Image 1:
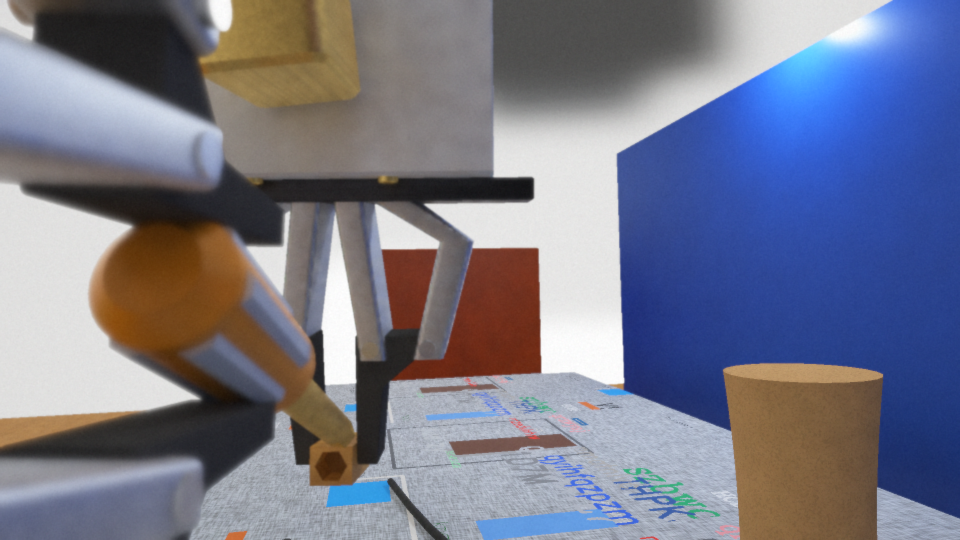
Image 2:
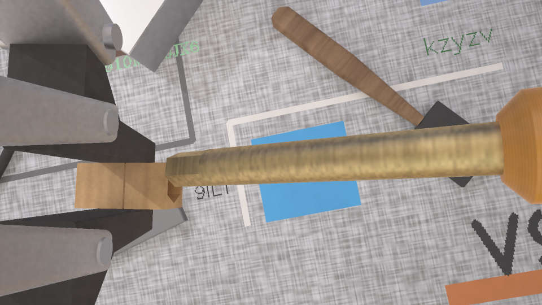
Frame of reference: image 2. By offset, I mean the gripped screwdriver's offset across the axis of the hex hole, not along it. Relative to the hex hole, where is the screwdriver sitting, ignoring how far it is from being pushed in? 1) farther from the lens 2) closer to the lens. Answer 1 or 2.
2

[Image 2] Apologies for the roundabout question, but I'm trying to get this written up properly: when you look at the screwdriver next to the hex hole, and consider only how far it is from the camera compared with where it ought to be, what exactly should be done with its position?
Move it farther from the camera

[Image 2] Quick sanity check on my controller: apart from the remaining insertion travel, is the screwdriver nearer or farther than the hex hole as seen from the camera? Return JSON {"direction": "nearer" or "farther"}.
{"direction": "nearer"}

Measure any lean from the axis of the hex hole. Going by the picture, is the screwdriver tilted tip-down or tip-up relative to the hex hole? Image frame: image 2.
tip-down

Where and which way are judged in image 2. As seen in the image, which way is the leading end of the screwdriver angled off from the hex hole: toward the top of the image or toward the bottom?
bottom

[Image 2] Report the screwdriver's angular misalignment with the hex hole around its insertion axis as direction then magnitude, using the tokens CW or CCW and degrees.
CW 7.7

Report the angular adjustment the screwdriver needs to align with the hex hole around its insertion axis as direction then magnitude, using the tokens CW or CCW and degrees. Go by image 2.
CCW 7.7

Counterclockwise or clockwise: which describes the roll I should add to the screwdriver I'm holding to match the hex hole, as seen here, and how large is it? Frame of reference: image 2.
Counterclockwise, 7.7°.

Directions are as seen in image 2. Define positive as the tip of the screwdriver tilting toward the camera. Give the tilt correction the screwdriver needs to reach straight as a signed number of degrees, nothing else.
18.8

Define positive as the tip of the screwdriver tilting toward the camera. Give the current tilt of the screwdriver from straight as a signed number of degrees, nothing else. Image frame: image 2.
-18.8

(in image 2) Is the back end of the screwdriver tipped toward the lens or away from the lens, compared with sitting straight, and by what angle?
Toward the lens, 18.8°

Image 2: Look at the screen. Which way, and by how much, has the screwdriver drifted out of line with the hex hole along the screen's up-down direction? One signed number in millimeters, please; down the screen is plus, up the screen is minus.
-3.8 mm
